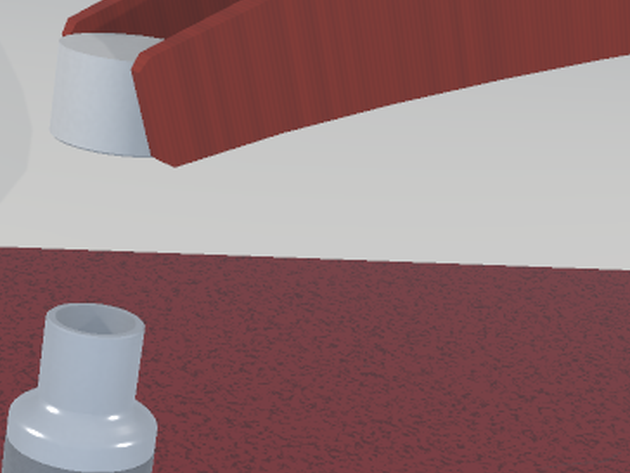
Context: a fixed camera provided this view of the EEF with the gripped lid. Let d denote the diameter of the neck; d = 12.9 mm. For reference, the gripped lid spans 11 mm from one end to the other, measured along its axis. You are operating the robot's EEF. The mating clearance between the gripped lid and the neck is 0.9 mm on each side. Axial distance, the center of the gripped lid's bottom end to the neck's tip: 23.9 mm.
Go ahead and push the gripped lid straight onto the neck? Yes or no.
Yes. It's lined up and straight, so guide it straight on.
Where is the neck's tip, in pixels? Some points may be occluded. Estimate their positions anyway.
[95, 319]
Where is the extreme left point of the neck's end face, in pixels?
[46, 313]
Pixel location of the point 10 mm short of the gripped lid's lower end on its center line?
[130, 57]
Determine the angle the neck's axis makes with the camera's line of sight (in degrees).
70
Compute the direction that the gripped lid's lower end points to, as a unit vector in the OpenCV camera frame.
[-0.08, 0.91, 0.42]
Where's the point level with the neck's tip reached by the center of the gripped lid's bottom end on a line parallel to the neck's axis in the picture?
[96, 320]
